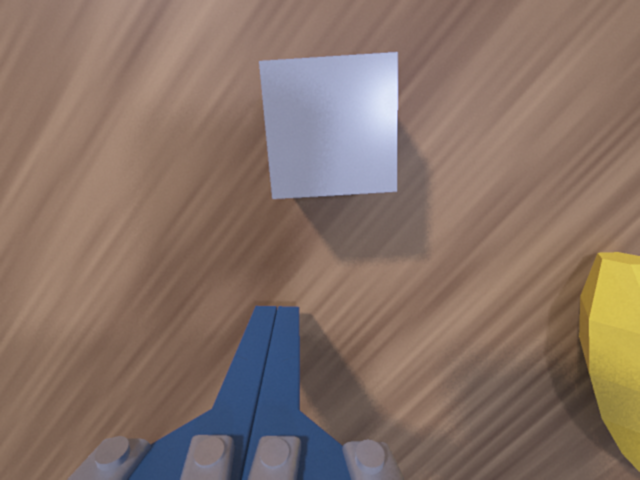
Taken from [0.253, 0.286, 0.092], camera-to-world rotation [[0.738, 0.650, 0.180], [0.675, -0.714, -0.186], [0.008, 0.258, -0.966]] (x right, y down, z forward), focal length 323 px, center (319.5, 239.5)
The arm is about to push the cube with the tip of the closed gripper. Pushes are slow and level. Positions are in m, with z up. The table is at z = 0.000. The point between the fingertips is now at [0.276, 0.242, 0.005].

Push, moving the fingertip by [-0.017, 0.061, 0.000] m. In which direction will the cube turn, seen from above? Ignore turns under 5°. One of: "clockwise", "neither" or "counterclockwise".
counterclockwise
